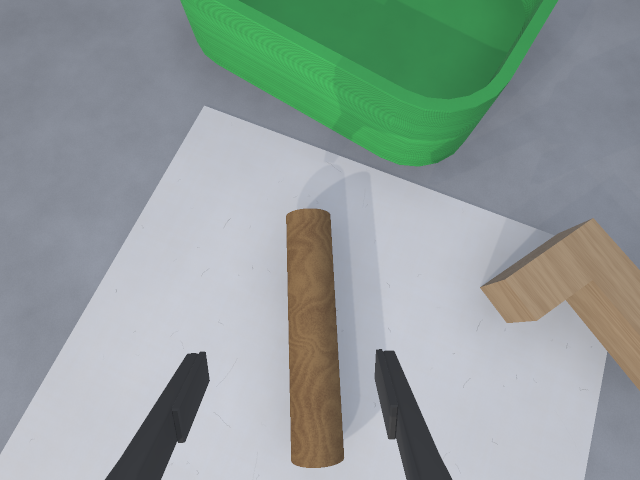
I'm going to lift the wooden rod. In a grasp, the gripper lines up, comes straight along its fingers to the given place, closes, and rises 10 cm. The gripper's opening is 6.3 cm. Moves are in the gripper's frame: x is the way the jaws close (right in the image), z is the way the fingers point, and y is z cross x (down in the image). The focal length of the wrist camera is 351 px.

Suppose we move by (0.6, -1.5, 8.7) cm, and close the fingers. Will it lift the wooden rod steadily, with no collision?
No

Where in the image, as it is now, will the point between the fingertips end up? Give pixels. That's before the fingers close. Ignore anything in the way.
(310, 247)
